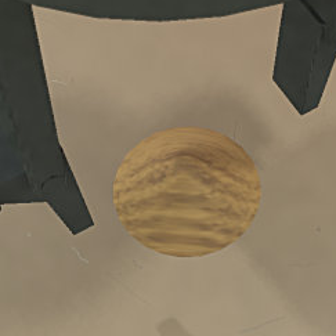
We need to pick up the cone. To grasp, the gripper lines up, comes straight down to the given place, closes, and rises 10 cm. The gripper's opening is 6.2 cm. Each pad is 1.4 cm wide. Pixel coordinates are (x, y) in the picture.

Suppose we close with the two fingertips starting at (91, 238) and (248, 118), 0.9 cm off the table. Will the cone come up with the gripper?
No
